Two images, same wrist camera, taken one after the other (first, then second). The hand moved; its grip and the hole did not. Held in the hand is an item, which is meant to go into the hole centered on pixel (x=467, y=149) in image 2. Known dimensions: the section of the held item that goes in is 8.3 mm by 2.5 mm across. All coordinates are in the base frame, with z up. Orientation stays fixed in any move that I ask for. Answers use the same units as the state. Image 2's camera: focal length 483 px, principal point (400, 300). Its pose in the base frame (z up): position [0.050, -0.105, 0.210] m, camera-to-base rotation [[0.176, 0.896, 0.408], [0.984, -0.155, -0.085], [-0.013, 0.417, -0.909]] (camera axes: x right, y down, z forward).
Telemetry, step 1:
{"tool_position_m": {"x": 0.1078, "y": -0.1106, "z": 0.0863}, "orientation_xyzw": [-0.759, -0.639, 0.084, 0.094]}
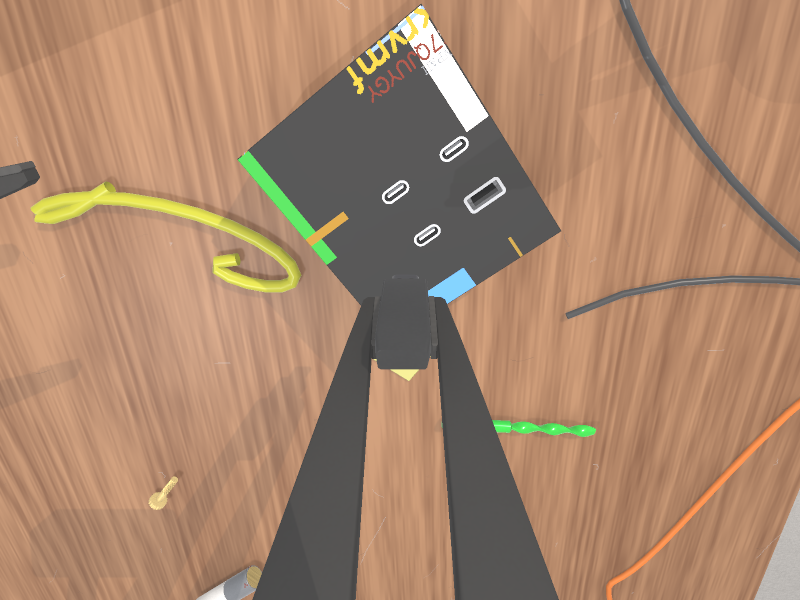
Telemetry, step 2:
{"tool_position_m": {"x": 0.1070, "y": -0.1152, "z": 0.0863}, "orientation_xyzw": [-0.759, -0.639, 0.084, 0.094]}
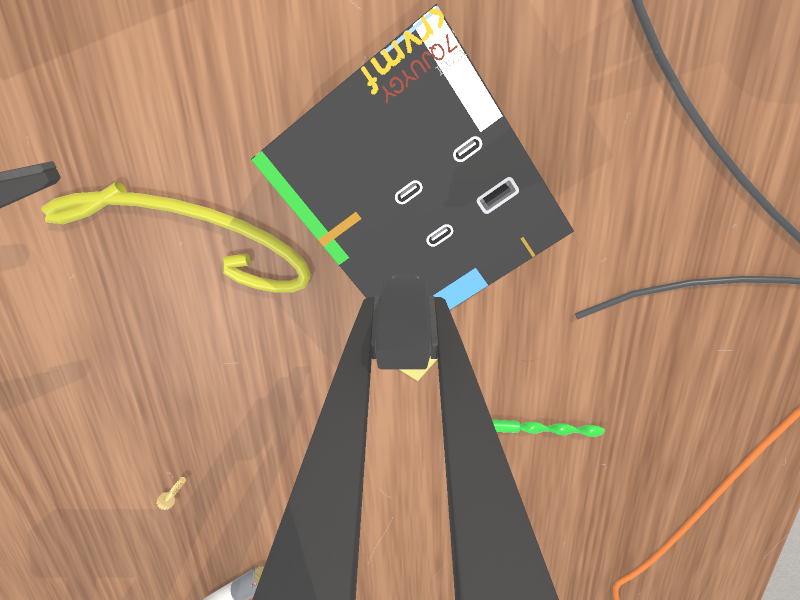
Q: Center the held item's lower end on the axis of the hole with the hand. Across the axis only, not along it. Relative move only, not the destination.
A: {"x": -0.0306, "y": 0.0266, "z": 0.0000}
